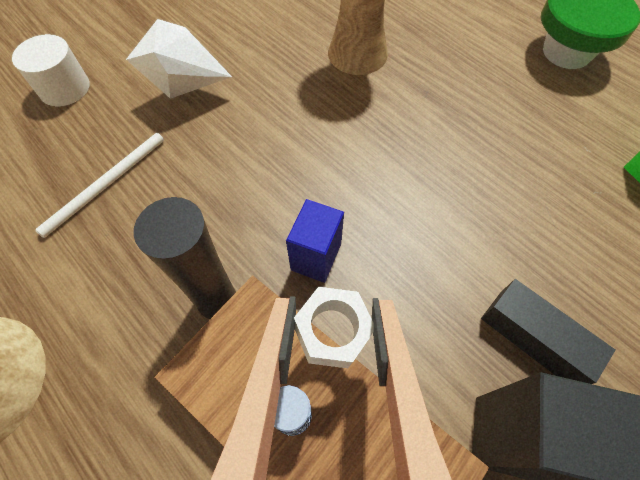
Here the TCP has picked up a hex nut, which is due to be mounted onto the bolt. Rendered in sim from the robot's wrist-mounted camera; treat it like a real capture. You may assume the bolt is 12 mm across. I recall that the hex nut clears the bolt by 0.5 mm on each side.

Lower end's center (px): [331, 332]
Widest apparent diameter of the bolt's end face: 46 px
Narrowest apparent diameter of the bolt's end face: 42 px
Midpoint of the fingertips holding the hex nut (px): [333, 308]
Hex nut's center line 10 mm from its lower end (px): [335, 323]
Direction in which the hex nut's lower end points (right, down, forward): [-0.07, 0.43, 0.90]

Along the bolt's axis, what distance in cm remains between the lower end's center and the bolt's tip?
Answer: Can't tell exactly from nearly end-on: roughly 0.00 to 0.50 cm. A side view would settle it.
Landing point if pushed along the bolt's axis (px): [331, 333]

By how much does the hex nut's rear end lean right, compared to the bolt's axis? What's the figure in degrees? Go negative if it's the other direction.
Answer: +4

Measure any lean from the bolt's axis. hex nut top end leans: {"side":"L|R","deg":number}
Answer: {"side":"R","deg":4}

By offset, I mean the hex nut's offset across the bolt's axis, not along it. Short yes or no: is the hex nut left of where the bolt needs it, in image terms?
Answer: No

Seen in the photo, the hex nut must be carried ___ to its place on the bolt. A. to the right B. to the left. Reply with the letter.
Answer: B

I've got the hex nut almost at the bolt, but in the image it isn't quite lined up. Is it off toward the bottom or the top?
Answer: top

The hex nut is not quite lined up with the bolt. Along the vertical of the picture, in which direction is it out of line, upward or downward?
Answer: Upward
